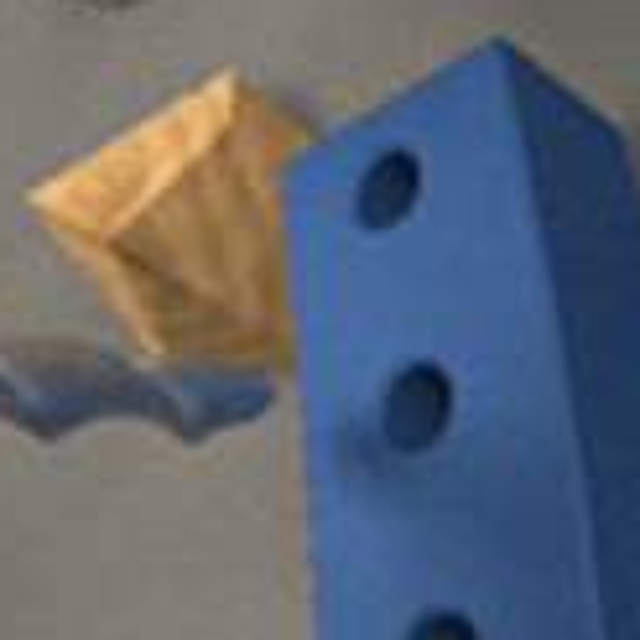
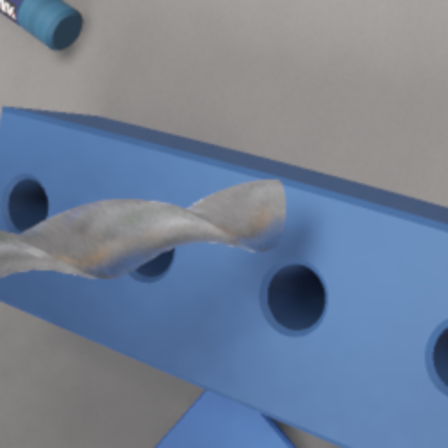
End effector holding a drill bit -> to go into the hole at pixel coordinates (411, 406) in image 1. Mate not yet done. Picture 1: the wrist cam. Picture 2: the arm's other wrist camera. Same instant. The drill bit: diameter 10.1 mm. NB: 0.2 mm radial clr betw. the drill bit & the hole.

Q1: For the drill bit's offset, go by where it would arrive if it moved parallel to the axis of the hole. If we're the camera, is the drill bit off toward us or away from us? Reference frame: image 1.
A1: away from us
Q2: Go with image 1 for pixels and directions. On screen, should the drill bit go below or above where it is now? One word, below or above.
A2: above
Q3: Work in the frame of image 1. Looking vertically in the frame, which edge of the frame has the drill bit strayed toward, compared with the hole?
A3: The bottom edge
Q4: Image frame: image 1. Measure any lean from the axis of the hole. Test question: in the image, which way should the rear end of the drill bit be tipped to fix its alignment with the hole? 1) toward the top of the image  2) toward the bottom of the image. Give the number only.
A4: 1
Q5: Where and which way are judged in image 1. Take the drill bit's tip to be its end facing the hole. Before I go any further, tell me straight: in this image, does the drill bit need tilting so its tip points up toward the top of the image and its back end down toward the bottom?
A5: No
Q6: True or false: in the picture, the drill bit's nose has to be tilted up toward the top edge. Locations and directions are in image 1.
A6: False
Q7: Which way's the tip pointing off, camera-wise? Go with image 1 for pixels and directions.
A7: Away from the camera.
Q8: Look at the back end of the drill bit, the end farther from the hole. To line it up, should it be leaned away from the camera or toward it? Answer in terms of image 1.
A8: Away
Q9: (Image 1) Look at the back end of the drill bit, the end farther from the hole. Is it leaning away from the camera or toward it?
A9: Toward it
